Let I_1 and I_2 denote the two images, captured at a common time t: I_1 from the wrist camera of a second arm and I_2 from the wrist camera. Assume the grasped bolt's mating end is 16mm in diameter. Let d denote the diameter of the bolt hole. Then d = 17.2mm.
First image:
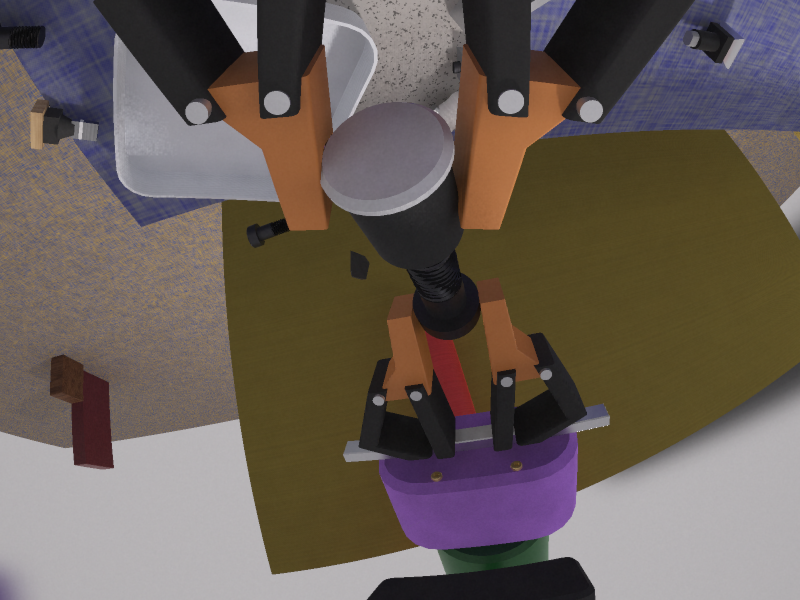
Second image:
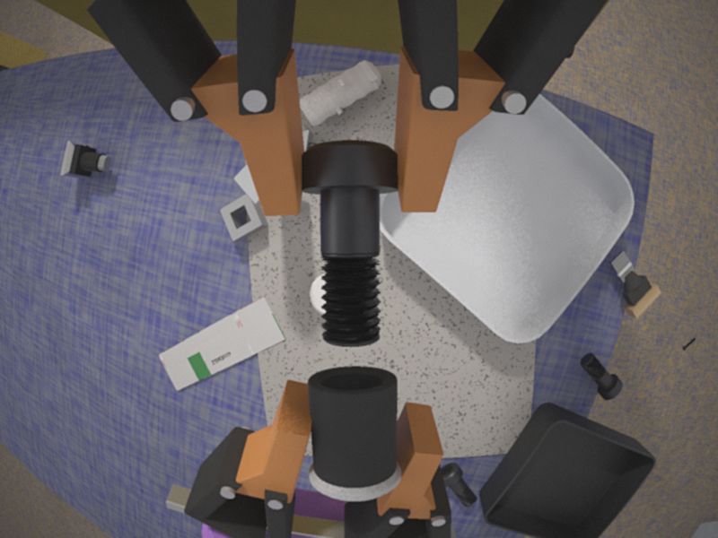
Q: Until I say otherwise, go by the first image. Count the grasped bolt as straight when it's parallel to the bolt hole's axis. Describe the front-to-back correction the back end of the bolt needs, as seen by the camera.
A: Leaning away from the camera

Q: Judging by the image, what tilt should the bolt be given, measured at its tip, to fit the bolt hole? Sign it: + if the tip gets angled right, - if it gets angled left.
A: -1.9°

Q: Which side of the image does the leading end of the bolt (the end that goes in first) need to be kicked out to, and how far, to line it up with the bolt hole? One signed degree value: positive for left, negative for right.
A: 1.9°

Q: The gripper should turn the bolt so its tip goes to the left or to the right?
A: So the tip goes to the left.
